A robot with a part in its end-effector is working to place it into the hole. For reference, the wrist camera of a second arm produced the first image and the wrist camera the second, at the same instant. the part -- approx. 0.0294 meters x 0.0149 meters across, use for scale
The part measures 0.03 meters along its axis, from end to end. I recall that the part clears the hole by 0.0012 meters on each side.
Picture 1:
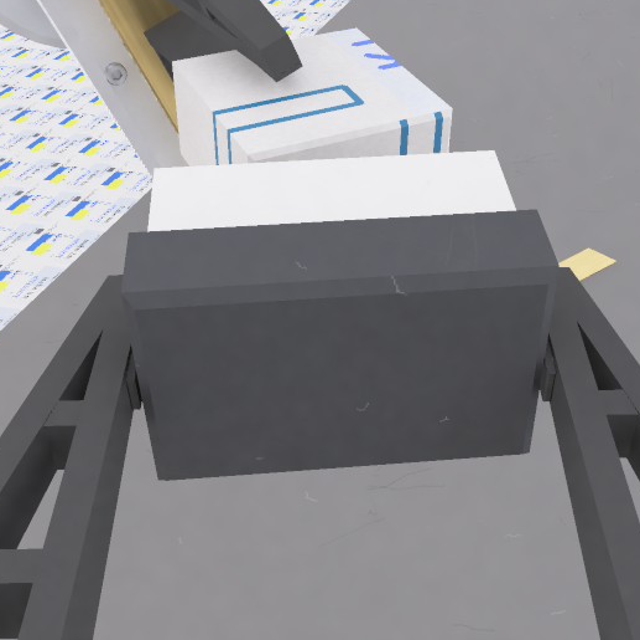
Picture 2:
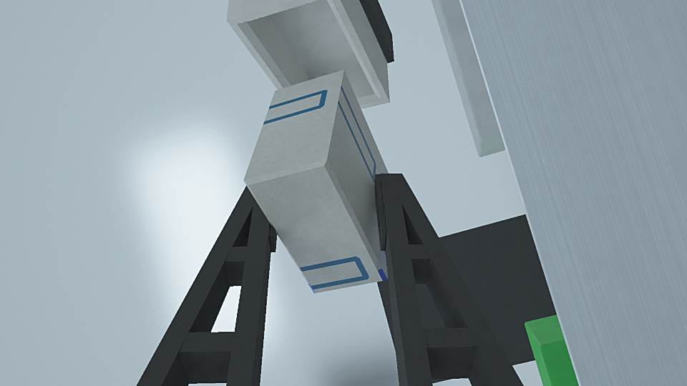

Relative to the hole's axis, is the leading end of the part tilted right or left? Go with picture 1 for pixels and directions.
right
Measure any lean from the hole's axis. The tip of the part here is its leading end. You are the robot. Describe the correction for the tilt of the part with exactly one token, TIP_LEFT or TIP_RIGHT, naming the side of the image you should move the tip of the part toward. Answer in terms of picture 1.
TIP_LEFT
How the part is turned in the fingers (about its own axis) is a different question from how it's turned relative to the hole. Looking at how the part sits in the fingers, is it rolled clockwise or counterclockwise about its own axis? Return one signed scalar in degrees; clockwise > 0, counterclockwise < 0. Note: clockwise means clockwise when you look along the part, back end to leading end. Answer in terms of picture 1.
-22
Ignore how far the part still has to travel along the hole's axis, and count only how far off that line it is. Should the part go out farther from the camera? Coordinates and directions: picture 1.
No
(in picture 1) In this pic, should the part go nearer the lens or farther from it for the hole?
Nearer
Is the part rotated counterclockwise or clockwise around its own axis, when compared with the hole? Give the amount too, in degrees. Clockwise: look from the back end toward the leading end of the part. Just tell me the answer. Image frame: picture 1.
counterclockwise, 2°
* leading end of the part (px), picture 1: [355, 183]
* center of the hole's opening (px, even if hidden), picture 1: [328, 243]
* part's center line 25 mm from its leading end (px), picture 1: [279, 102]
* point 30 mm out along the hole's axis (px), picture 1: [313, 114]
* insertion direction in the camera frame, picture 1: [0.09, 0.64, -0.76]
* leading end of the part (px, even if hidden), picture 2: [337, 136]
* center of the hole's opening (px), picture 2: [315, 65]
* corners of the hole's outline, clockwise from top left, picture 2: [246, 26], [325, 3], [375, 98], [308, 114]
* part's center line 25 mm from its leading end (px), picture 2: [322, 216]
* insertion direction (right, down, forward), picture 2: [-0.02, -0.88, 0.48]
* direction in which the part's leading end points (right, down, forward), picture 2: [0.09, -0.65, 0.76]
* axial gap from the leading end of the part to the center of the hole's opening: 16.8 mm
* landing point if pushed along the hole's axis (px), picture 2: [336, 75]
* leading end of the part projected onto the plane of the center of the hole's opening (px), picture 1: [368, 261]
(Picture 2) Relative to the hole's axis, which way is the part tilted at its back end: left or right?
left
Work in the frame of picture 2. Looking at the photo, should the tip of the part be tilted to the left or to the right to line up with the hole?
To the left.
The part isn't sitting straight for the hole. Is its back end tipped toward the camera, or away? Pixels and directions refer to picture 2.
Toward
